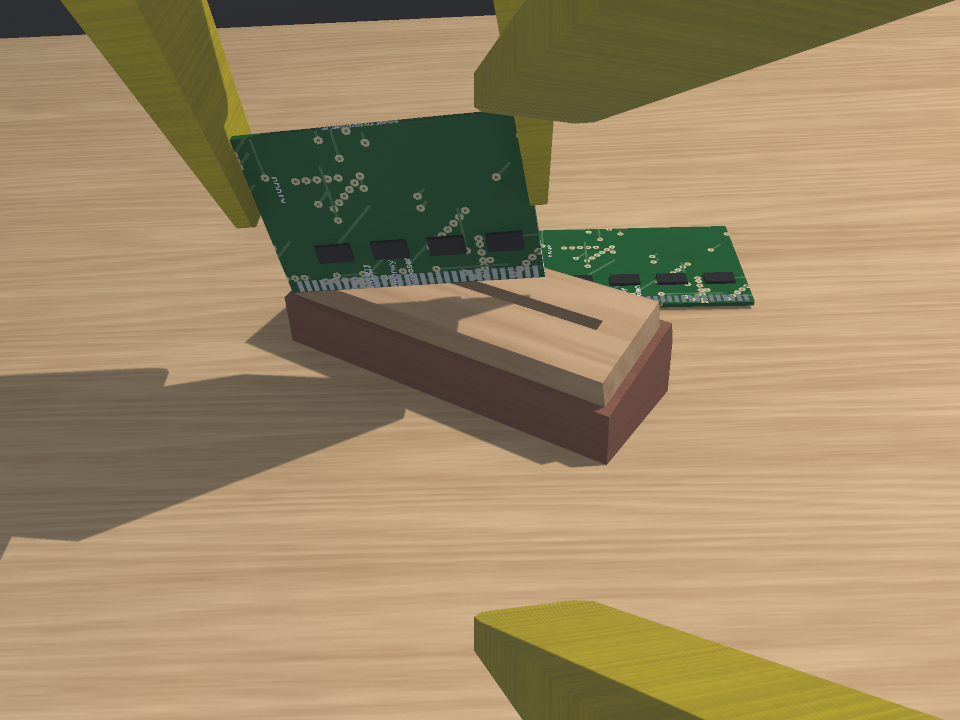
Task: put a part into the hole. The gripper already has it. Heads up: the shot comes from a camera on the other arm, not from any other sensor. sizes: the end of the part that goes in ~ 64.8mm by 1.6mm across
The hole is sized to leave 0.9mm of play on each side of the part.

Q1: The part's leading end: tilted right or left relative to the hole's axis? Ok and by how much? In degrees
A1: 0 degrees

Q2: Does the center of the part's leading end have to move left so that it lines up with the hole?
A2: No

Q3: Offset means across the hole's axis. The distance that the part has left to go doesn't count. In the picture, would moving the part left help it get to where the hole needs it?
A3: No

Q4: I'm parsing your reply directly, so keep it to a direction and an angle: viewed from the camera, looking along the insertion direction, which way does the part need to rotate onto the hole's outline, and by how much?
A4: clockwise 28°

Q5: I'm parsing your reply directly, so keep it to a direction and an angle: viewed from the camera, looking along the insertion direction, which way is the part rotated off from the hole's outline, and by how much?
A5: counterclockwise 28°

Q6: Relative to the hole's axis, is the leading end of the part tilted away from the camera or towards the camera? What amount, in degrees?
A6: 0 degrees

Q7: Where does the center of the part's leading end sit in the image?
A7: [416, 283]

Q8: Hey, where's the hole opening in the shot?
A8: [482, 288]

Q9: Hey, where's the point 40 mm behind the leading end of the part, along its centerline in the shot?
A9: [378, 149]

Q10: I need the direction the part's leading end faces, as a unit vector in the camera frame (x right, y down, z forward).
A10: [0.17, 0.68, 0.71]

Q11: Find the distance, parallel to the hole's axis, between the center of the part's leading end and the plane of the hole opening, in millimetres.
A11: 5.4 mm

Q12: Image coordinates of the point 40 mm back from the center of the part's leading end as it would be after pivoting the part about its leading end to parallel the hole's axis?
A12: [378, 149]

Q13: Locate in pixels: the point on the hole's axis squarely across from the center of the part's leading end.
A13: [479, 272]

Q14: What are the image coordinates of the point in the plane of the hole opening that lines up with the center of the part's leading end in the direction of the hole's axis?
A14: [420, 299]
